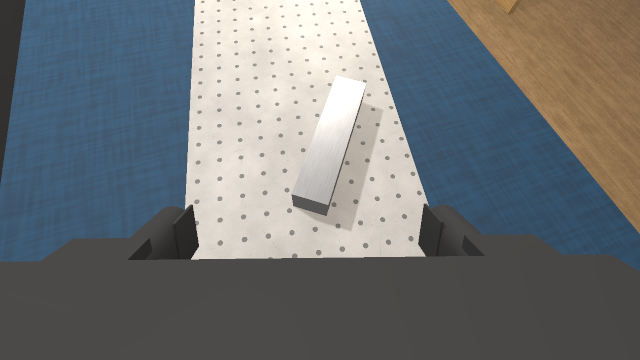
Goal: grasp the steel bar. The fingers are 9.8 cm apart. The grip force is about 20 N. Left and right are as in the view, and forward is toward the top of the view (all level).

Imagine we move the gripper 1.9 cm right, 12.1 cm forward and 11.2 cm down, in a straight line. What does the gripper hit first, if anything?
The table
